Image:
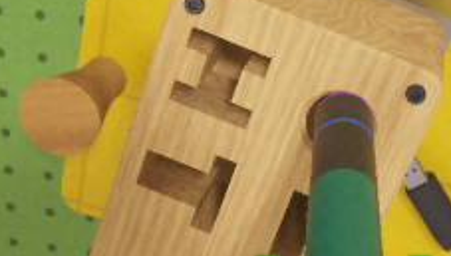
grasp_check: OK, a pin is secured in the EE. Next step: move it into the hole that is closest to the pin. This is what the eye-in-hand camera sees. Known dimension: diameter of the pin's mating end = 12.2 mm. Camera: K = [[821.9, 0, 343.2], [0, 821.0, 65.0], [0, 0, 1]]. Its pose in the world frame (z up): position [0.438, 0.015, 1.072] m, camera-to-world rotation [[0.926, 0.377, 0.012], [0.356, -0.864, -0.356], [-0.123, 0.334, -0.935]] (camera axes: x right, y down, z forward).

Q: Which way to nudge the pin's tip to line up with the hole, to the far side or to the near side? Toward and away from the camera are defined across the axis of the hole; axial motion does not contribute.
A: Far side
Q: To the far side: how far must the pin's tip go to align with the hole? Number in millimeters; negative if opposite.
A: 3.6
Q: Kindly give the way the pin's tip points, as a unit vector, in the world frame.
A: [-0.12, -0.03, -0.99]
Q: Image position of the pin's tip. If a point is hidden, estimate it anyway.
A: (343, 118)
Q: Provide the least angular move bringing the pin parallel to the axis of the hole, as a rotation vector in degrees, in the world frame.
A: [2, -7, 0]
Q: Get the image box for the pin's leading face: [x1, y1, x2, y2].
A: [315, 91, 372, 143]
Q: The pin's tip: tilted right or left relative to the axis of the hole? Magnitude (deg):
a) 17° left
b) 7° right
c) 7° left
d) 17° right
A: c
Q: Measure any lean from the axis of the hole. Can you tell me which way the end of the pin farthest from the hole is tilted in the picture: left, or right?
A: Right
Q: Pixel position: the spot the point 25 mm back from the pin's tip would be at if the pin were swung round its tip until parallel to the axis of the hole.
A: (327, 171)
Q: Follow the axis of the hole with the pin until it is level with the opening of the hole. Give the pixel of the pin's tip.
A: (345, 113)
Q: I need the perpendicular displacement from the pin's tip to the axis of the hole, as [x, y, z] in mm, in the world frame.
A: [-0.3, -3.7, 0.0]
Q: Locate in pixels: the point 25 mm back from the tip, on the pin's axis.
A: (343, 172)
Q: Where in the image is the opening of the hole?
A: (338, 127)
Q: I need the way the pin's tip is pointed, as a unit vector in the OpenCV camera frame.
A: [0.00, -0.35, 0.94]
